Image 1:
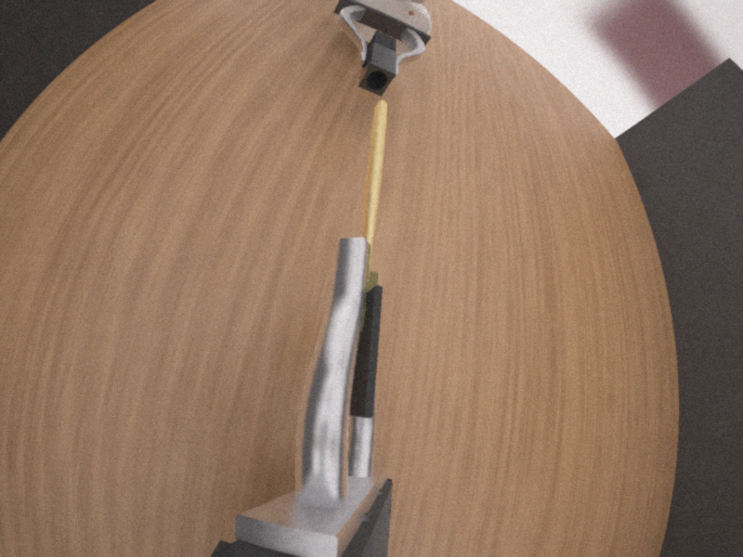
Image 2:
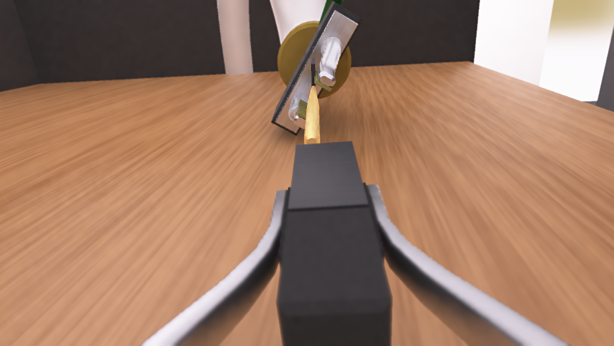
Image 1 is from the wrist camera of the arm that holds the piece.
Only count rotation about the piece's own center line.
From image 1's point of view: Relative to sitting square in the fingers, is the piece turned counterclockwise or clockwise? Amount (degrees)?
Clockwise, 30°

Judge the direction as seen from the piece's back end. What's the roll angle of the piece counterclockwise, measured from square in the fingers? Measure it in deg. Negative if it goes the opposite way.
-30

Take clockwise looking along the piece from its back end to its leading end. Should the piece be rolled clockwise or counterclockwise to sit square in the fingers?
Counterclockwise
